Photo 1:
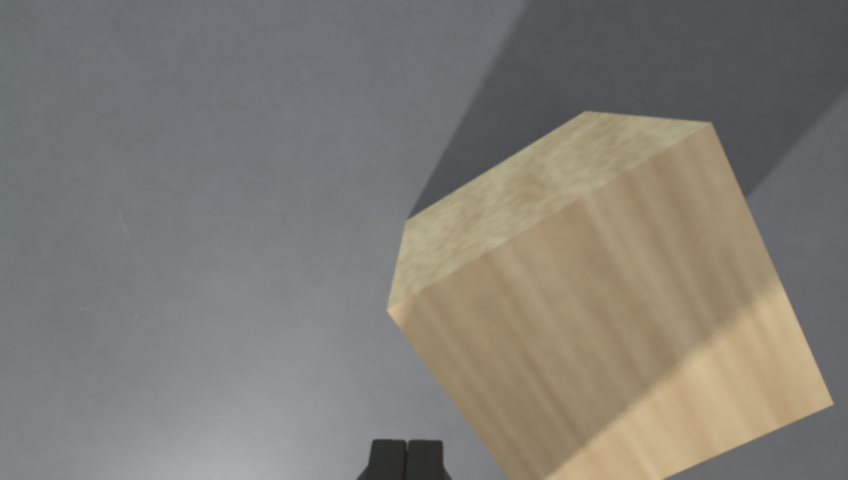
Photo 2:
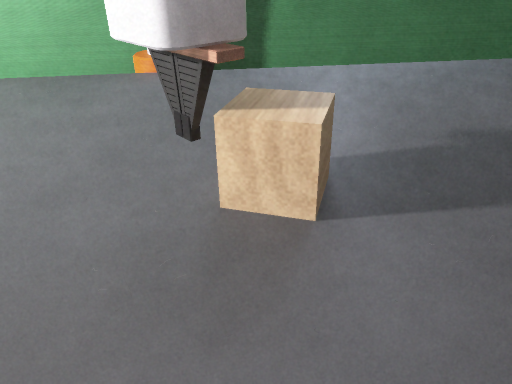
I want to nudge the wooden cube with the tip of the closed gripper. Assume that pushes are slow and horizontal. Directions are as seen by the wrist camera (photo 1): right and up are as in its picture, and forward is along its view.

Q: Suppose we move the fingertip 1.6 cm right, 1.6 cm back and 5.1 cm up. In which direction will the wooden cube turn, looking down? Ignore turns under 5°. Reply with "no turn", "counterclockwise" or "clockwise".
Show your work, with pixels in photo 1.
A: The push goes from (407, 450) to (473, 259).
In photo 1, it goes mostly up.
The center of mass is at (568, 290). Projected to the push's height, it's at (579, 306).
The push's line passes left of the center of mass.
Pushing up, left of the center of mass, turns it clockwise.
Answer: clockwise
